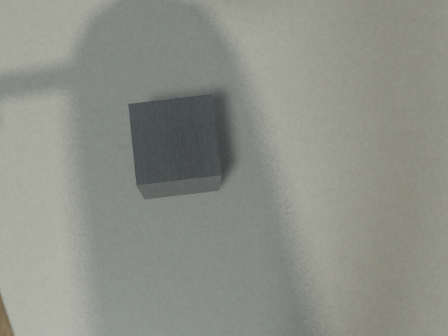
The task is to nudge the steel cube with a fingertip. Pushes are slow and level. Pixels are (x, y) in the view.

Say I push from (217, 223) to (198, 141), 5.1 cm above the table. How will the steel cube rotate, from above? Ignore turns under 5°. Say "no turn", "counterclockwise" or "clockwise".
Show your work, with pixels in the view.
In the view, it goes mostly up.
The center of mass is at (176, 149). Projected to the push's height, it's at (174, 142).
The push's line passes right of the center of mass.
Pushing up, right of the center of mass, turns it counterclockwise.
Answer: counterclockwise
